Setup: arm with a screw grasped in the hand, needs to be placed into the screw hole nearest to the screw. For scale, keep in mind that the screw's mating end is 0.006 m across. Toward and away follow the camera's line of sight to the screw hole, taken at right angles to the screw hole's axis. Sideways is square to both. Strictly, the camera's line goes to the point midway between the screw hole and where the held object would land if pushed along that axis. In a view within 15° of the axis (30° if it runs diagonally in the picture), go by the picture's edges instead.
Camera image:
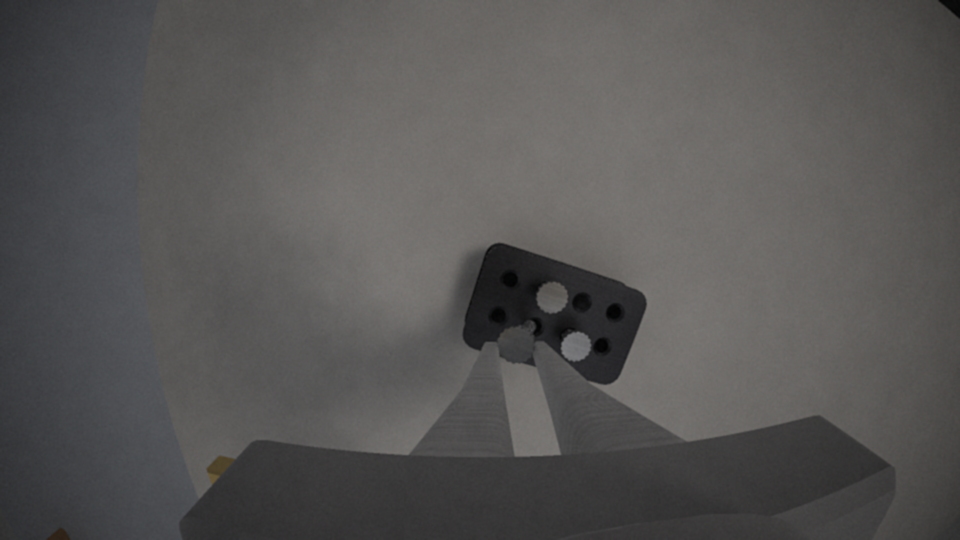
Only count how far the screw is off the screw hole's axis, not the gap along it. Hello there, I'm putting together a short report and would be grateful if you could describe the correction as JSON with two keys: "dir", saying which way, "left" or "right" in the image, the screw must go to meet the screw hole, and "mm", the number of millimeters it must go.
{"dir": "right", "mm": 2.1}
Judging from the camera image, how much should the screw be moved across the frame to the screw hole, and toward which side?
2.1 mm toward the right
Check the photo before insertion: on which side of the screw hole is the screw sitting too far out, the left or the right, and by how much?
The left, 2.1 mm
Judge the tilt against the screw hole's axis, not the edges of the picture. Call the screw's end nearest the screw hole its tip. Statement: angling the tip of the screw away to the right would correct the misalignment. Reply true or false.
false
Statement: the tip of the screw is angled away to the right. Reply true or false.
true
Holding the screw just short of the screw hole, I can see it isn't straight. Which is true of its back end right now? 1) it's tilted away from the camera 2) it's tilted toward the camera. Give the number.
2
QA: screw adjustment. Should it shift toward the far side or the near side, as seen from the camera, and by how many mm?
Far side, 3.6 mm
